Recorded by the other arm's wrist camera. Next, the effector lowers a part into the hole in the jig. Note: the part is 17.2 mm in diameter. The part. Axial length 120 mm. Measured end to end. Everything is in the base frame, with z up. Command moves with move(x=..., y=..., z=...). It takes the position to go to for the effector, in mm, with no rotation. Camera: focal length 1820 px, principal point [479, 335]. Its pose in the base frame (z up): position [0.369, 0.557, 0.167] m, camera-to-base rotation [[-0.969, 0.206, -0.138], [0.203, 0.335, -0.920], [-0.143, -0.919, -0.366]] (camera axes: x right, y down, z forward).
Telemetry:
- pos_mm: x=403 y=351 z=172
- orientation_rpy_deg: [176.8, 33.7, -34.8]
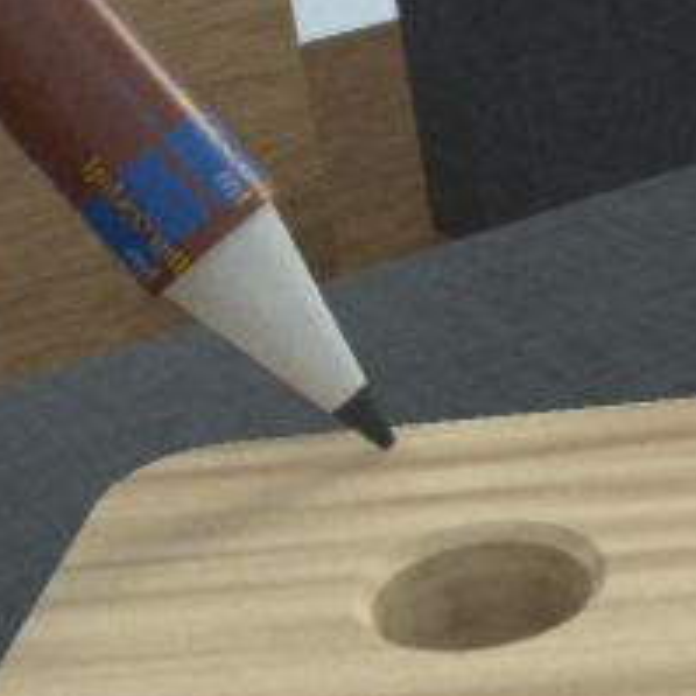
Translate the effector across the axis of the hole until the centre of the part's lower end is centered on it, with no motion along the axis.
move(x=400, y=383, z=172)
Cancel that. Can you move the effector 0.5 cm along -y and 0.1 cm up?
move(x=403, y=346, z=173)
